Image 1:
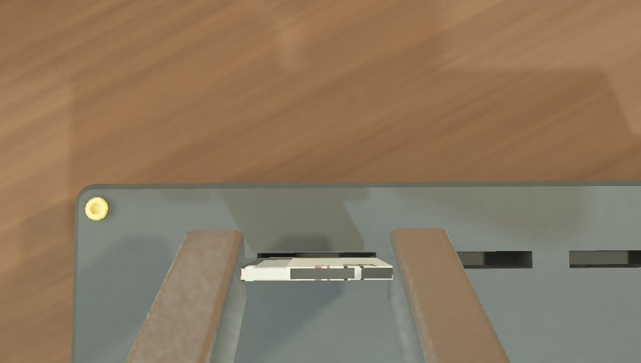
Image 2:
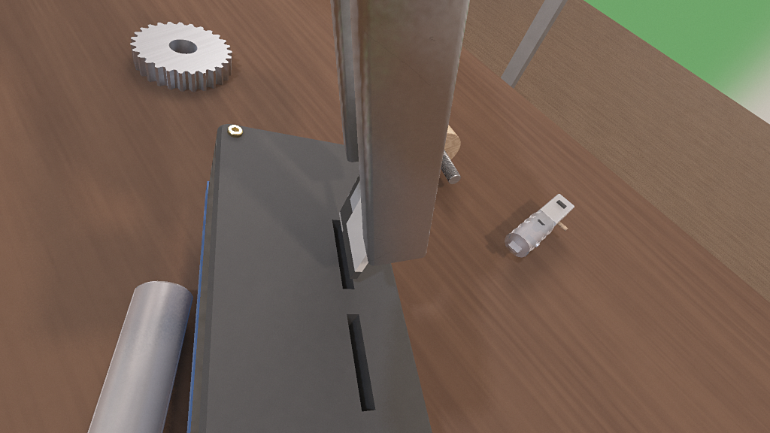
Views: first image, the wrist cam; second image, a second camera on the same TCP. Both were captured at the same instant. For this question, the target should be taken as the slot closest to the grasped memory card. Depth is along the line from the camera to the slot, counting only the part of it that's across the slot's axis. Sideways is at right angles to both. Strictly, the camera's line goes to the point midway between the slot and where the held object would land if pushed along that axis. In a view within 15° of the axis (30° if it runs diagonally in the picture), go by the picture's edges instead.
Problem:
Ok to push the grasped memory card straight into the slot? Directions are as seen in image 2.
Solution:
Yes. It's lined up and straight, so push it straight in.
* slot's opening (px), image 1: [316, 261]
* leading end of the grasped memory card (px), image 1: [316, 262]
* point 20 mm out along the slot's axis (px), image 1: [316, 267]
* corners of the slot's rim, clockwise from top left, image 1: [256, 253], [376, 252], [376, 269], [256, 270]
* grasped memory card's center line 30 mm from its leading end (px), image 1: [316, 272]
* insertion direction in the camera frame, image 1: [-0.01, 0.09, 1.00]
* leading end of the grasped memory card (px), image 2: [347, 244]
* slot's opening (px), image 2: [342, 252]
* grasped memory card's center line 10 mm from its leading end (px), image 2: [358, 225]
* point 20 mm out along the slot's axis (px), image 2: [366, 212]
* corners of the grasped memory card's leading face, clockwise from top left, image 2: [338, 213], [344, 214], [356, 279], [349, 279]
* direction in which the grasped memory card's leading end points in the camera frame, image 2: [-0.40, 0.61, 0.68]
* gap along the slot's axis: 4.3 mm
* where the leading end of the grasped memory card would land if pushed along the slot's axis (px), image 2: [342, 252]
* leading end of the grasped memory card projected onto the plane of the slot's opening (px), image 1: [316, 261]

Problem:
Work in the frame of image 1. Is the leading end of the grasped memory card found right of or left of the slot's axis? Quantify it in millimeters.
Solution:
0.0 mm
